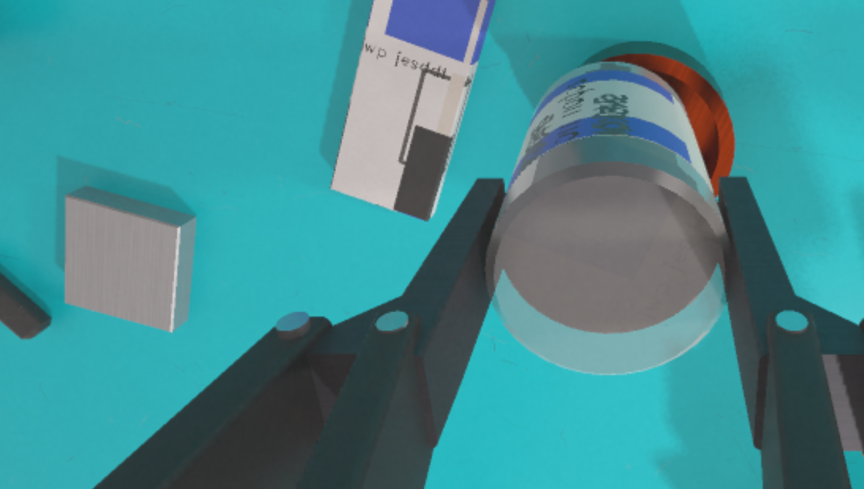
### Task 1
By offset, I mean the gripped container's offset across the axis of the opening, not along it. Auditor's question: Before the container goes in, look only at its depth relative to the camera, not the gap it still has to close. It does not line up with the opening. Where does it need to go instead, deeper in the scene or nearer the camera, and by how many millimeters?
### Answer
Deeper in the scene, 3.0 mm
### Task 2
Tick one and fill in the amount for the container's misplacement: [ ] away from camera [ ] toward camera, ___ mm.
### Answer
Toward camera, 3.0 mm
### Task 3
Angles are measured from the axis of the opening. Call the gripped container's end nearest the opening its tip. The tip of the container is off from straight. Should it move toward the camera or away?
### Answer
away
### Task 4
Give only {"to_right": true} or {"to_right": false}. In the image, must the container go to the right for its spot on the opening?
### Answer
{"to_right": true}
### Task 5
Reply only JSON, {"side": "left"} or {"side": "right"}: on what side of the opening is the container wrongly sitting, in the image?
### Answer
{"side": "left"}
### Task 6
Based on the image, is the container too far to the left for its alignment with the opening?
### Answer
Yes
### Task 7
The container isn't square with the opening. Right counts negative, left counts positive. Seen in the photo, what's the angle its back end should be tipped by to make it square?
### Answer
5°
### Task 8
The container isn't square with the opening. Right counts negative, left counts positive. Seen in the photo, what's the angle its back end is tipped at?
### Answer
-5°
